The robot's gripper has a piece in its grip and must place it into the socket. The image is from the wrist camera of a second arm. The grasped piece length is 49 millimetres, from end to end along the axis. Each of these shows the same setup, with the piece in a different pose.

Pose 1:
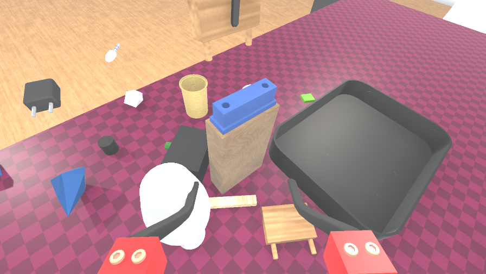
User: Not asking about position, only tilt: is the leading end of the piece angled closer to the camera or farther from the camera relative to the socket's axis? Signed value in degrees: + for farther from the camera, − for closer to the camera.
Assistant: -9
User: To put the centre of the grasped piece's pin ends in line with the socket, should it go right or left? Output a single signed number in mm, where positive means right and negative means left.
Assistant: 14.6
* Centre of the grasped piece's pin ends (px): (230, 52)
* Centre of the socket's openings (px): (246, 94)
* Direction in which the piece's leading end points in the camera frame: [0.00, 0.74, 0.67]

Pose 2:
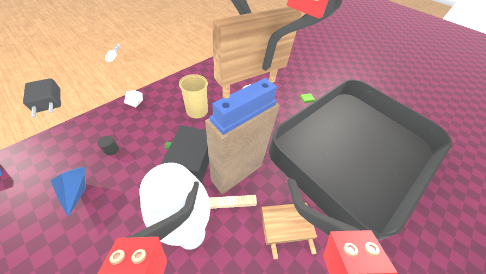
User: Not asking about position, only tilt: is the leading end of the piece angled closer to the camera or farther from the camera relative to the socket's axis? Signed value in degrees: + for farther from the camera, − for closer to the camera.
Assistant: 0
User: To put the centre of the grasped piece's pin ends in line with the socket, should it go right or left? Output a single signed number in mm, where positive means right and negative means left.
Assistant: -1.9
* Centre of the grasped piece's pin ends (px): (250, 88)
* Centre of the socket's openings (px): (246, 94)
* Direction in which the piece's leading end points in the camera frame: [-0.08, 0.62, 0.78]

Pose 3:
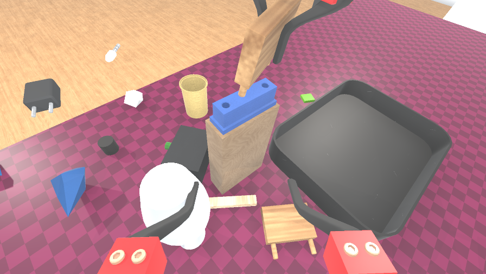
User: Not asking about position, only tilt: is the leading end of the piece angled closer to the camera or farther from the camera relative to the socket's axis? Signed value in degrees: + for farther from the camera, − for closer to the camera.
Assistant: 7
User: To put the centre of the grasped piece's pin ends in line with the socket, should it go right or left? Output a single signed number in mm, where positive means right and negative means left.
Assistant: -4.3
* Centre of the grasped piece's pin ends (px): (254, 78)
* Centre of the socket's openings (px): (246, 94)
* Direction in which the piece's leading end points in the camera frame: [-0.20, 0.49, 0.85]

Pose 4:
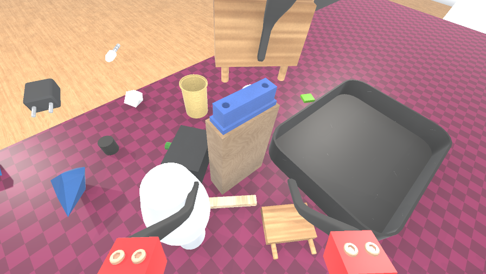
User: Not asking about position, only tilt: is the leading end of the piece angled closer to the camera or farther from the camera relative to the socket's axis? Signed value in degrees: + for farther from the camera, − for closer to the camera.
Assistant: 0
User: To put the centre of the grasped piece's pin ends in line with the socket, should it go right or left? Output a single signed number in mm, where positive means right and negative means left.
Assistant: -3.4
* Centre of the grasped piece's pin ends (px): (253, 80)
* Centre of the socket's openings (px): (246, 94)
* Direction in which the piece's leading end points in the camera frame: [-0.08, 0.62, 0.78]

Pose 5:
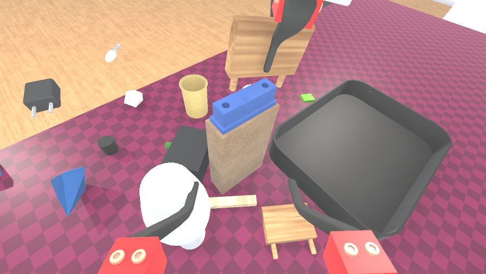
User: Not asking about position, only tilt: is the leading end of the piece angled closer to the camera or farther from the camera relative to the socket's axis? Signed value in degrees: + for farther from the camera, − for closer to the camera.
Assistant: -3
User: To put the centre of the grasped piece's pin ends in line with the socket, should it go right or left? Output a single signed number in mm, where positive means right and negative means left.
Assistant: -6.6
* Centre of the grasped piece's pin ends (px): (256, 87)
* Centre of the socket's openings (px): (246, 94)
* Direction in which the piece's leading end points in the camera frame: [-0.20, 0.63, 0.75]

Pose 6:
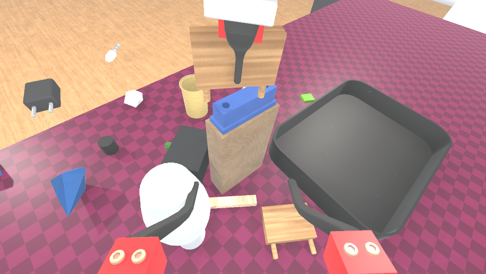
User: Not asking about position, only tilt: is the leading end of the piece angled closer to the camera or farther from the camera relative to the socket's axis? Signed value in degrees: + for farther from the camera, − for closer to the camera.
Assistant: 0
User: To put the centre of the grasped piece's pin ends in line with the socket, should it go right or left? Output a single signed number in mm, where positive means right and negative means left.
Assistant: 8.7
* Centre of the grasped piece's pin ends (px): (234, 98)
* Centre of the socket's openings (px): (246, 94)
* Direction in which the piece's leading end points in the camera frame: [-0.08, 0.62, 0.78]

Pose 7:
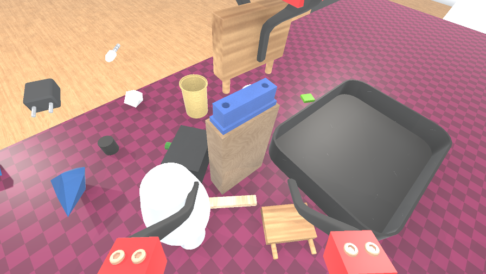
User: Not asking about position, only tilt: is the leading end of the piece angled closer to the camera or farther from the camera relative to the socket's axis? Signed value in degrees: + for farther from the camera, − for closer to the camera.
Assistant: 0
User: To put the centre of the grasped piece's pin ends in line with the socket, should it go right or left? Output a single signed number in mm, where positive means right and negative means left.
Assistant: 0.0
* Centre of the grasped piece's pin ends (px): (248, 81)
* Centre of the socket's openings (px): (246, 94)
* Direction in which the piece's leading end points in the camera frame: [-0.08, 0.62, 0.78]

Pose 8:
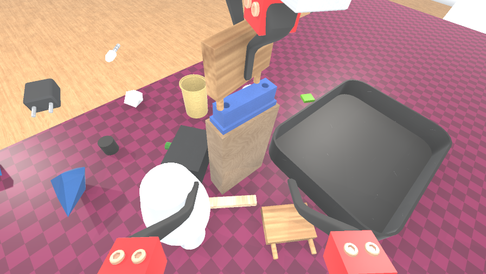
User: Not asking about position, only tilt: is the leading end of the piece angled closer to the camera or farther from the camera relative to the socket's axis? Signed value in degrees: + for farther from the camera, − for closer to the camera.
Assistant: 2
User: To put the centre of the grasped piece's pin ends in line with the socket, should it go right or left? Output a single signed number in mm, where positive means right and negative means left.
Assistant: 5.3
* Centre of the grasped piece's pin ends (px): (239, 94)
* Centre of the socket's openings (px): (246, 94)
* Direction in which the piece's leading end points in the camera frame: [-0.06, 0.59, 0.81]
